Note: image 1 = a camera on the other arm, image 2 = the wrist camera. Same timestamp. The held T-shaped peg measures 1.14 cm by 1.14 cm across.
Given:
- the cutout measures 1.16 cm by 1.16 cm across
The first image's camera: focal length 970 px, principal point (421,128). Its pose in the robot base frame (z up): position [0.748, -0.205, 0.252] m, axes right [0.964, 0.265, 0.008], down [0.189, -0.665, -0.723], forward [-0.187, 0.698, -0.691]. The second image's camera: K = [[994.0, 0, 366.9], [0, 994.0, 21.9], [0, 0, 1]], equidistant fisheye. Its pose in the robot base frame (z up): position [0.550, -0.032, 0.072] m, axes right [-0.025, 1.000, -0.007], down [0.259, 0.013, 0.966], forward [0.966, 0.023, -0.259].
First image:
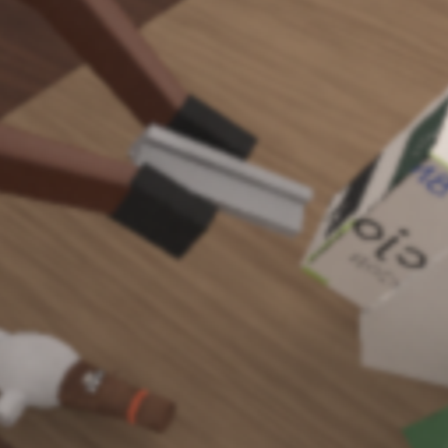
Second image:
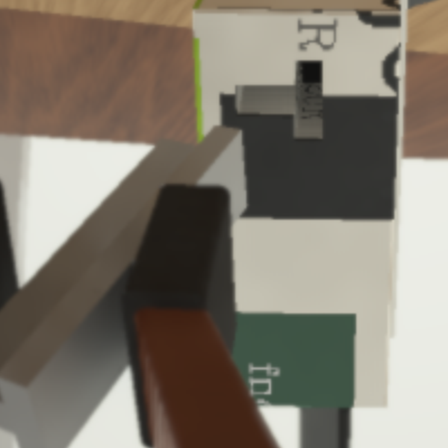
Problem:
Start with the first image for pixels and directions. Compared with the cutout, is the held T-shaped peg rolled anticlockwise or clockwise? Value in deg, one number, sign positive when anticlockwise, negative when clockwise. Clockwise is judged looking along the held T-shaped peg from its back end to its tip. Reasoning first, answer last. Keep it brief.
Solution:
Across its tip, its midline runs from (296,235) to (300,197)
Matched to the cutout, that would run from (296,235) to (300,197)
So it's rolled about 0°
Final answer: 0
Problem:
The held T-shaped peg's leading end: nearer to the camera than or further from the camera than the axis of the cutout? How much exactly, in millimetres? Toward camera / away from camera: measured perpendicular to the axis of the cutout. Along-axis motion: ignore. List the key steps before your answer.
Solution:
The first image: tip at (298,216), cutout at (334,218)
The second image: tip at (203,160), cutout at (279,101)
Let g be the gap along the axis, d the offset away from the first image's camera, and s the offset downward in the first image
s ≈ 4.7 mm
In the first image it looks 8.3 mm out along the axis: 0.98 g + 0.2 d = 8.3
In the second image it looks 9.0 mm out along the axis: 0.4 g - 0.81 d - 0.44 s = 9.0
Solving: g = 10.2 mm, d = -8.6 mm
Final answer: 8.6 mm nearer
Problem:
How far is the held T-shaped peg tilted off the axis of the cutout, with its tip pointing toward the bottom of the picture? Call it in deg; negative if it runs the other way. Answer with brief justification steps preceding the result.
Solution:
Tip at (298,216)
30 mm back along its center line: (197,177)
If it were straight, that would be at (202,153)
The difference has a component of 21.9 px toward the bottom of the picture
At about 4.0 px/mm, that's 21.9 / 4.0 = 5.5 mm
Its back end leans asin(5.5 / 30) = 11° that way, so its tip points toward the top of the picture
Final answer: -11
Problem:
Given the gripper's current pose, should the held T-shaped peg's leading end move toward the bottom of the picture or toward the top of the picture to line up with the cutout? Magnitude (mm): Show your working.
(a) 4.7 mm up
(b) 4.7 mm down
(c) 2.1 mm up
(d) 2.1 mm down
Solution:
Tip at (298,216), cutout at (334,218)
Gap along the axis ≈ 10.3 mm
Pushed straight in, it lands at (330,236)
Its miss has a component of 17.5 px toward the bottom of the picture
Scale that way ≈ 3.71 px/mm
Offset = 17.5 / 3.71 = 4.7 mm
Final answer: a
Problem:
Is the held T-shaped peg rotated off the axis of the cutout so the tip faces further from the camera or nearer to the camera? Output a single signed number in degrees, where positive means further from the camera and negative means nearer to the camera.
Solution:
17
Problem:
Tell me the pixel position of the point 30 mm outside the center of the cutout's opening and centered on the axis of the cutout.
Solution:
(243,159)
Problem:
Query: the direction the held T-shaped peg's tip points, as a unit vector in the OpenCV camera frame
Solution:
[0.77, 0.37, 0.52]
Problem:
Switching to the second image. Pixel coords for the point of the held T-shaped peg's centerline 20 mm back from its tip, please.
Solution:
(124,252)
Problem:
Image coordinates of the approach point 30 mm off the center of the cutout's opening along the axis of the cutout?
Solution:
(261,211)
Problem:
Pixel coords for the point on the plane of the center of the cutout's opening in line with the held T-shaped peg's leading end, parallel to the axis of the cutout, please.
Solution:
(213,126)
